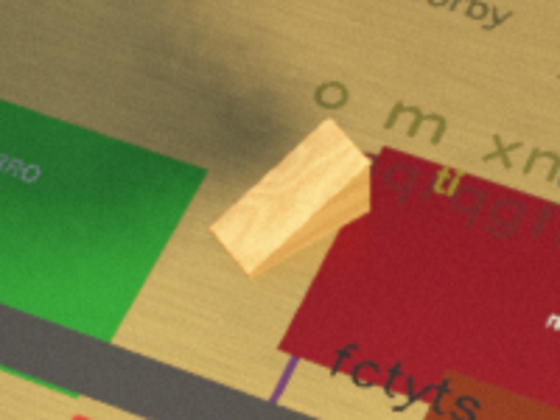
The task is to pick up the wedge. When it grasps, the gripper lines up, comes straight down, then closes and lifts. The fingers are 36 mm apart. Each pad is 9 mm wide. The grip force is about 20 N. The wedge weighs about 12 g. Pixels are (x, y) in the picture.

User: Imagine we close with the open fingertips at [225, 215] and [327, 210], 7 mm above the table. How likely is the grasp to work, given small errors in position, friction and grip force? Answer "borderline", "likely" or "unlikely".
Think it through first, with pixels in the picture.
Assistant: Way in: a finger hits the wedge at [344, 171].
Answer: unlikely
